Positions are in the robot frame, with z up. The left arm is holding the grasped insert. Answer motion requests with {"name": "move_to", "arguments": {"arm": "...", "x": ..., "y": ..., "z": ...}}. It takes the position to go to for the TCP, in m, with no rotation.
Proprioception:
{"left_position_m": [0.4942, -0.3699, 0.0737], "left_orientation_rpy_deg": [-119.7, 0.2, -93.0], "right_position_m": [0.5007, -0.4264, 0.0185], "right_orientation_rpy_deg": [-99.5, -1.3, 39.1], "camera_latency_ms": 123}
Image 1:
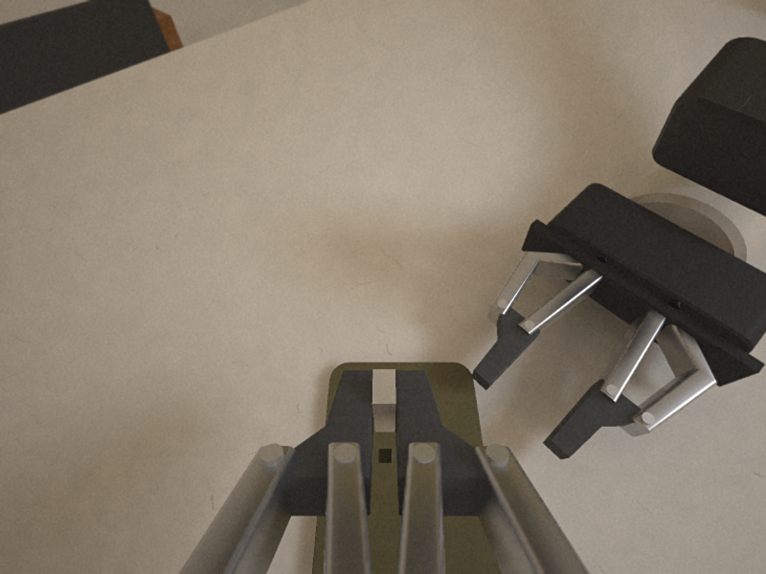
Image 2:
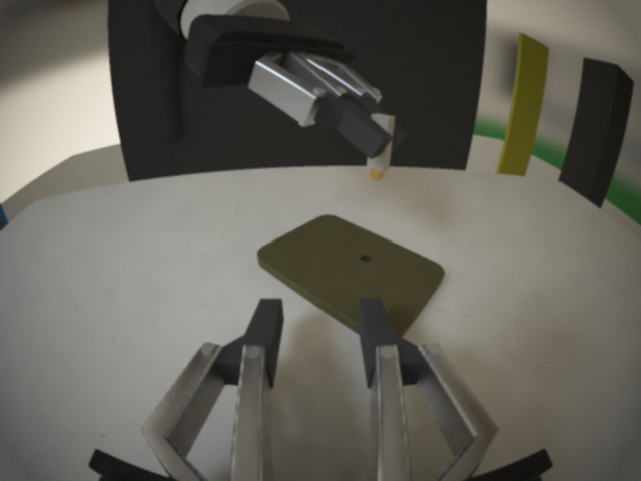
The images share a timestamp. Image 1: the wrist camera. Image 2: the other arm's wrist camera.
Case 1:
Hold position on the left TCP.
{"name": "move_to", "arguments": {"arm": "left", "x": 0.4942, "y": -0.3699, "z": 0.0737}}
